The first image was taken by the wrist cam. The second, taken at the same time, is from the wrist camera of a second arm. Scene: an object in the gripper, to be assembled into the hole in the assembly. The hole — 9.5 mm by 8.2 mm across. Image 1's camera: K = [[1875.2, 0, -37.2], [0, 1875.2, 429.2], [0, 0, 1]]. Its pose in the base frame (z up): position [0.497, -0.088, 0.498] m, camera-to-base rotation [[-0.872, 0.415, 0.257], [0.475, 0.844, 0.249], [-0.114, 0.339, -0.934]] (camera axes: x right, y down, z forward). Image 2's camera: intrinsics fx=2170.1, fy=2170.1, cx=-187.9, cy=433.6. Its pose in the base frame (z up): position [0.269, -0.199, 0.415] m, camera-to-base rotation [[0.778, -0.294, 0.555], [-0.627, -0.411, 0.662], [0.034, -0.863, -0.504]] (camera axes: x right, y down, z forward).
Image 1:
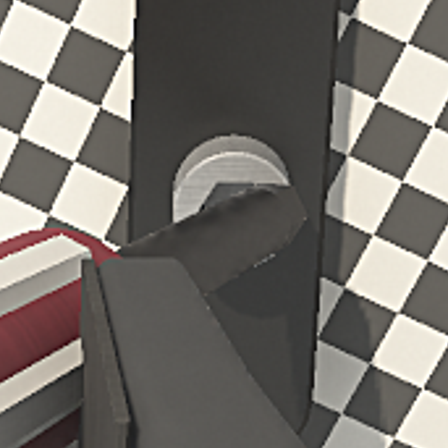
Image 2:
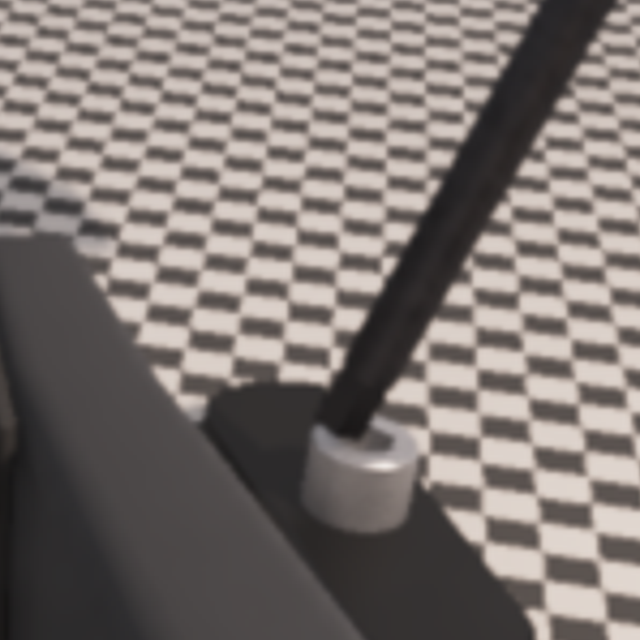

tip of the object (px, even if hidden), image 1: [275, 212]
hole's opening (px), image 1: [233, 212]
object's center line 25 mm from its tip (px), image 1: [223, 241]
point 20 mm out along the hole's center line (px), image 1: [236, 249]
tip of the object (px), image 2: [337, 427]
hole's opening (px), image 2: [366, 439]
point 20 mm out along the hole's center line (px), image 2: [388, 322]
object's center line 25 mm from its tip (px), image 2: [415, 289]
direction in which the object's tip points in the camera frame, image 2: [-0.33, 0.80, 0.50]
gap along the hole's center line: 2.9 mm
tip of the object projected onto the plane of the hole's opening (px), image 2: [334, 443]
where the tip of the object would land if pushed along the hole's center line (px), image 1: [274, 207]
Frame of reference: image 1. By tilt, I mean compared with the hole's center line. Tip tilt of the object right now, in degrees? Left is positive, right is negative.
-17°
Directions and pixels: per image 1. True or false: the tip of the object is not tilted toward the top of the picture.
True
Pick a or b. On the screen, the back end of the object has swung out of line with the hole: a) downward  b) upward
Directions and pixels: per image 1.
b
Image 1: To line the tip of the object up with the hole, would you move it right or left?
left
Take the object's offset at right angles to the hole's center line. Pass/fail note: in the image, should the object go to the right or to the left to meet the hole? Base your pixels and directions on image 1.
To the left
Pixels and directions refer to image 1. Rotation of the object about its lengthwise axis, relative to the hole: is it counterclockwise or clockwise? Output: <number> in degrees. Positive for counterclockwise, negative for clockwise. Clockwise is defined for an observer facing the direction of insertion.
0
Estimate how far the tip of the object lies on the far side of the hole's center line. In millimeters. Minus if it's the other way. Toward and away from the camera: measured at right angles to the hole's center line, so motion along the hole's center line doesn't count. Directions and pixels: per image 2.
-3.1
